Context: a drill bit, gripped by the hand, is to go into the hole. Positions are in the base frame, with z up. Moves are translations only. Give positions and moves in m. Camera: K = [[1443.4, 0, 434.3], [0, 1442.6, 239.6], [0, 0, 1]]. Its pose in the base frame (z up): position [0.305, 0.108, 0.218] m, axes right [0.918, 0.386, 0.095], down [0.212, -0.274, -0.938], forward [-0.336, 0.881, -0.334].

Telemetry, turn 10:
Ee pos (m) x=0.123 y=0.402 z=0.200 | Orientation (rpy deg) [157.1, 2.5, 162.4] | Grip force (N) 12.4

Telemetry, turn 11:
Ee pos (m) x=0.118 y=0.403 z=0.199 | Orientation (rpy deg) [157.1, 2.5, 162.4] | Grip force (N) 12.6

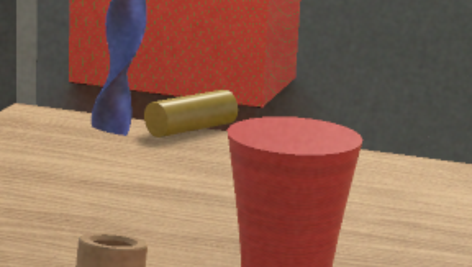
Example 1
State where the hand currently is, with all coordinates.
x=0.118 y=0.403 z=0.199
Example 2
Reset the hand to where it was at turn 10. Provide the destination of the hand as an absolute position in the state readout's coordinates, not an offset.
x=0.123 y=0.402 z=0.200
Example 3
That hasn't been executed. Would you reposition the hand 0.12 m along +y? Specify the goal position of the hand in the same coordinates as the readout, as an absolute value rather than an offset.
x=0.118 y=0.523 z=0.199
